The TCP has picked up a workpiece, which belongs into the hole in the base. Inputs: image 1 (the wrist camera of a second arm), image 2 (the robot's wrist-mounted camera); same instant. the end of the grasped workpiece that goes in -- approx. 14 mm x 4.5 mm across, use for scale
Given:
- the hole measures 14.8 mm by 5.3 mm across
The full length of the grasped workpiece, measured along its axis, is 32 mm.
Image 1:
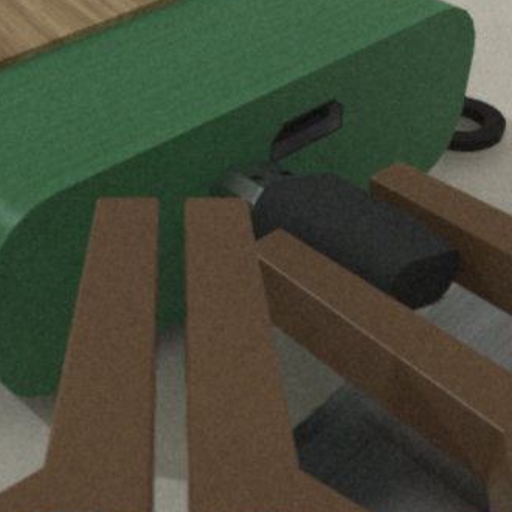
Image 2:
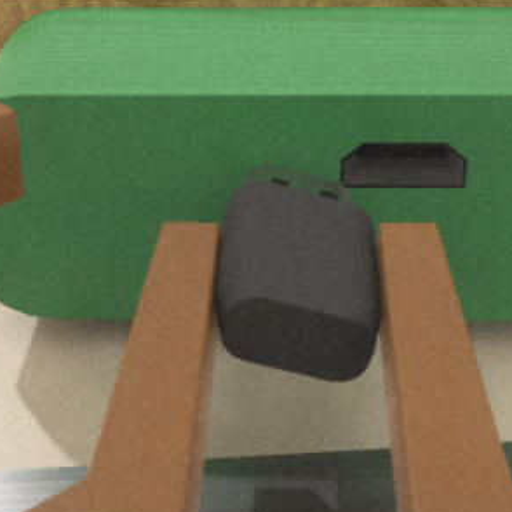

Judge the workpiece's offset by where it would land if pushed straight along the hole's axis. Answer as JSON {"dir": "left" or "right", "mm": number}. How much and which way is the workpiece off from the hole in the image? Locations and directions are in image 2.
{"dir": "left", "mm": 13.2}
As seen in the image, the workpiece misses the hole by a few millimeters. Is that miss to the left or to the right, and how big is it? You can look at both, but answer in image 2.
To the left, 13.2 mm
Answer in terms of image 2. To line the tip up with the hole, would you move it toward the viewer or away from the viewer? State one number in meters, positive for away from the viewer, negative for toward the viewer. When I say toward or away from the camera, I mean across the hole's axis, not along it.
-0.0016
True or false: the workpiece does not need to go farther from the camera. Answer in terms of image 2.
True
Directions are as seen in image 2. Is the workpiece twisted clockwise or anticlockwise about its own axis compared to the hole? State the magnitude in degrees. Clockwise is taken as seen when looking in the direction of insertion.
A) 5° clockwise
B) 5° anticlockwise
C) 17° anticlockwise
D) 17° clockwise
D
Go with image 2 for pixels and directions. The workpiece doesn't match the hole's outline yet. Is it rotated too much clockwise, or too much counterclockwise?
It's rotated too much clockwise.
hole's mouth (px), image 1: (308, 128)
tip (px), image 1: (245, 177)
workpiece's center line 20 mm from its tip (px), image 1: (350, 240)
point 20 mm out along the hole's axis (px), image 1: (414, 185)
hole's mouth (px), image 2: (403, 165)
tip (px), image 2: (299, 187)
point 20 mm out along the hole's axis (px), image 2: (417, 252)
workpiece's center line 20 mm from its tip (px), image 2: (298, 274)
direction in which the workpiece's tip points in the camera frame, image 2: [0.03, -0.56, 0.83]
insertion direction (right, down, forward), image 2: [0.03, -0.56, 0.83]
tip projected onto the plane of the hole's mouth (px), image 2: (299, 186)
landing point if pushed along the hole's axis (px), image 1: (245, 176)
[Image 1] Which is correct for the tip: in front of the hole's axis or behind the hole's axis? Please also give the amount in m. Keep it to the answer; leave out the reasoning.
0.0080 m in front
